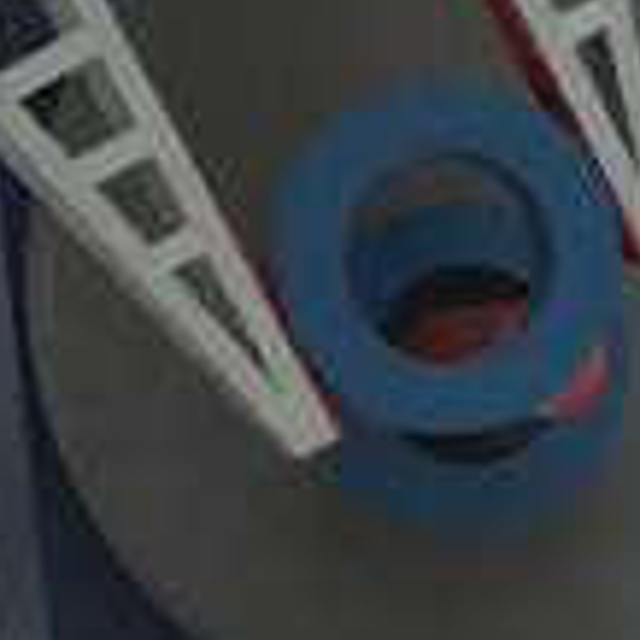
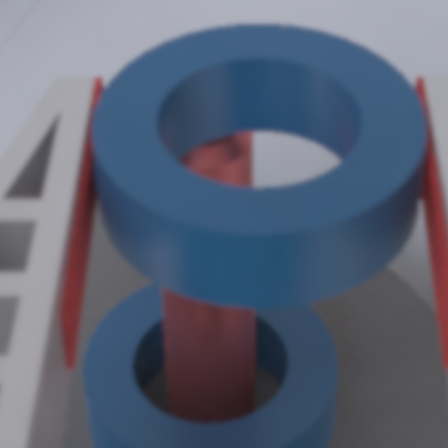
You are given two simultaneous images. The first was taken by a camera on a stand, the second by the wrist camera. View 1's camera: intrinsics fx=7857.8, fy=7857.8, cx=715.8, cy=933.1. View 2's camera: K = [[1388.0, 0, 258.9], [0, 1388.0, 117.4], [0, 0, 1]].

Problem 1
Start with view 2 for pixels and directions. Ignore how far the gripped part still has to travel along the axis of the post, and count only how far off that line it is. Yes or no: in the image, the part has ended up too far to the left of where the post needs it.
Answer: No

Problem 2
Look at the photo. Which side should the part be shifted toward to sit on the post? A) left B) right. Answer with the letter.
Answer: A

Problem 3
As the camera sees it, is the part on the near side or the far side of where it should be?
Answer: the near side
